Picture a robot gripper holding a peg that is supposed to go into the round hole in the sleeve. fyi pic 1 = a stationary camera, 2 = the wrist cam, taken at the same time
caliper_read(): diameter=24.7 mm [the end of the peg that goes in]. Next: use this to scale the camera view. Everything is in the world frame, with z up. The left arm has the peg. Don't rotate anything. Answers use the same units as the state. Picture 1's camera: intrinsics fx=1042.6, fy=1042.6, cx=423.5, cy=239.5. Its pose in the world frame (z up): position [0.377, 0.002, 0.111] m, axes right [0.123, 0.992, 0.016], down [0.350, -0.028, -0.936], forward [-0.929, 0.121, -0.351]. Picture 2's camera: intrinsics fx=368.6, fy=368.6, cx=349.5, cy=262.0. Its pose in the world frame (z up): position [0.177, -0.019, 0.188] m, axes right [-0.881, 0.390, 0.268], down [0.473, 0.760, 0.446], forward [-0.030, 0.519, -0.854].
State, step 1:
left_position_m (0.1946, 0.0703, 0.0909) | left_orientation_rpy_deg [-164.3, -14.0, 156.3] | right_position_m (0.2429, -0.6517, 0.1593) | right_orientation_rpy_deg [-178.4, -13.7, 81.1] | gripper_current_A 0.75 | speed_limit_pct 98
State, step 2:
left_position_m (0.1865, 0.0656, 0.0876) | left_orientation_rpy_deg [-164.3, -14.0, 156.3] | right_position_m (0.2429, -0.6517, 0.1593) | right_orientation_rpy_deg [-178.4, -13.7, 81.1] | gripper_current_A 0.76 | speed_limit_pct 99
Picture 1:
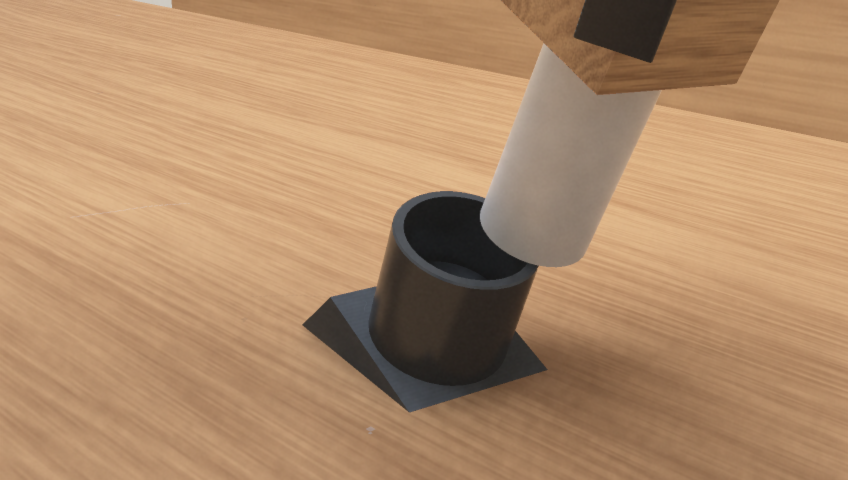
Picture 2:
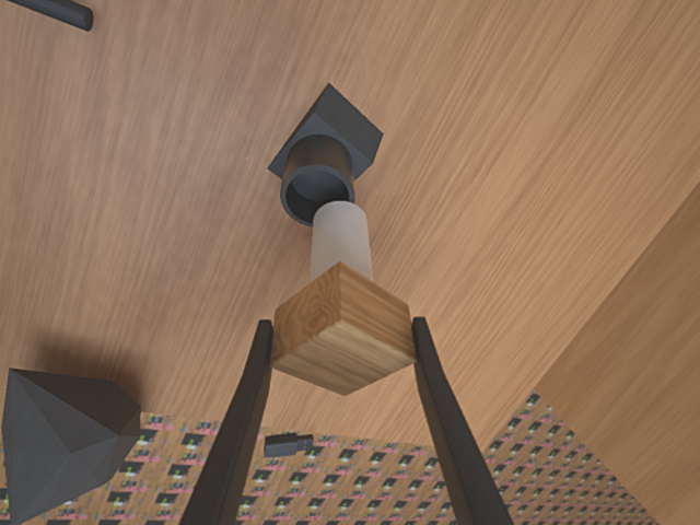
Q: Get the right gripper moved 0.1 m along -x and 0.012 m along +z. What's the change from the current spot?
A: (-0.1000, 0.0000, 0.0120)

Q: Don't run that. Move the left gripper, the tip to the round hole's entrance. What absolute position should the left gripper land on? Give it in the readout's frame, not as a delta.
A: (0.1907, 0.0502, 0.0879)

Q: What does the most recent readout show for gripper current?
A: 0.76 A

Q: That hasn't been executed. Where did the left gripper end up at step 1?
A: (0.1946, 0.0703, 0.0909)
